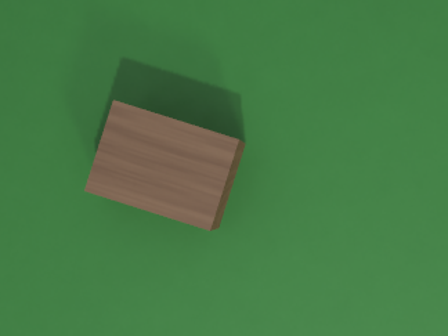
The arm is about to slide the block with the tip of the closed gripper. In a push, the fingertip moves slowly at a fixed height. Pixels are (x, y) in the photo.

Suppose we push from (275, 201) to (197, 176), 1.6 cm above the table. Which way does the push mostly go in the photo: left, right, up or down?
left

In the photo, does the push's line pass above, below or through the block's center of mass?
Through it

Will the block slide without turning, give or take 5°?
Yes.
